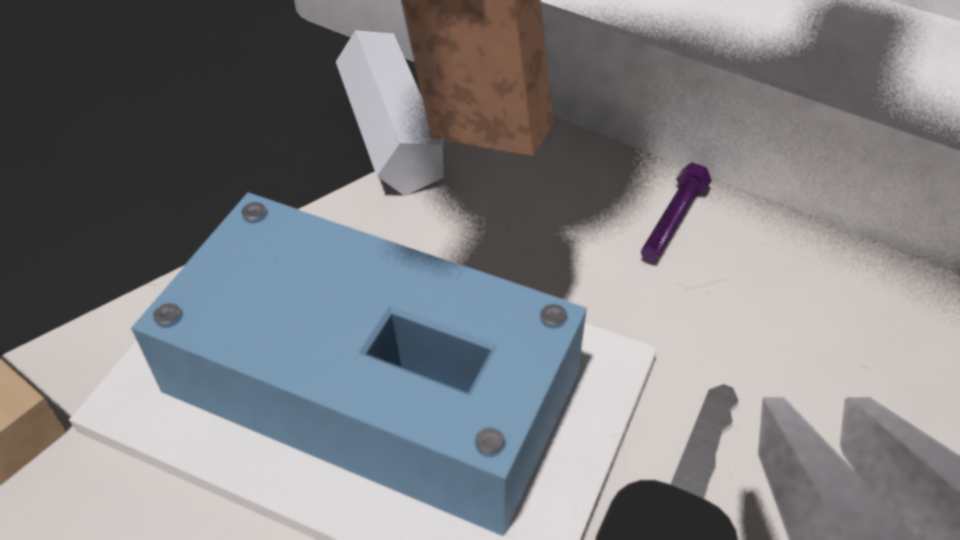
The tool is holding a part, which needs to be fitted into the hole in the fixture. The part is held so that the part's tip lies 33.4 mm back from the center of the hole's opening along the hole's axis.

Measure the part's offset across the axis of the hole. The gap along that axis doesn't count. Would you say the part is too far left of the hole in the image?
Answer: No
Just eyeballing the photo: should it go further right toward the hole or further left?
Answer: It should go further left.
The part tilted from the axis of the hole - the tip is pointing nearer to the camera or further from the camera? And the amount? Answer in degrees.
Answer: nearer, 4°
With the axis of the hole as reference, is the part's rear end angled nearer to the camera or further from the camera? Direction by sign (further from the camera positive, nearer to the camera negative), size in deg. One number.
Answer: +4
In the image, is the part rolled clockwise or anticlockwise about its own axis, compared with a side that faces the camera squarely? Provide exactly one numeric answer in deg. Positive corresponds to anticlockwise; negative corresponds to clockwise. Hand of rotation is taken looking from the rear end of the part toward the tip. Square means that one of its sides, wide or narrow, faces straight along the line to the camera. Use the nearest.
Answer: -30
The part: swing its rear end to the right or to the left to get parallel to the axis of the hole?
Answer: right
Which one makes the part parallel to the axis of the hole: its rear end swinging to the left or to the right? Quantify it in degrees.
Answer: right, 7°
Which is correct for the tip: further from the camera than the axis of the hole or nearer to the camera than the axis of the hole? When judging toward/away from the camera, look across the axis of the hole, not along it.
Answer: further
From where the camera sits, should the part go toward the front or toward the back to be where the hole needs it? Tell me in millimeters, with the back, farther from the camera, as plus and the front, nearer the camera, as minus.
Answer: -27 mm
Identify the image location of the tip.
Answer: [492, 135]
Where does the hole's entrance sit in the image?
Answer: [428, 349]
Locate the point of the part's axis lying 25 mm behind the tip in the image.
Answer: [474, 23]
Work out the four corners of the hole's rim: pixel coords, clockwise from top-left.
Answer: [391, 310], [491, 346], [468, 390], [364, 351]
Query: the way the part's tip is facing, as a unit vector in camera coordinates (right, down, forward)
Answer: [0.14, 0.69, 0.71]
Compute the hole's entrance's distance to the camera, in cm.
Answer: 19.2 cm
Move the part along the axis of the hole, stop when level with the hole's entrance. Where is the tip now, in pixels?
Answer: [491, 249]
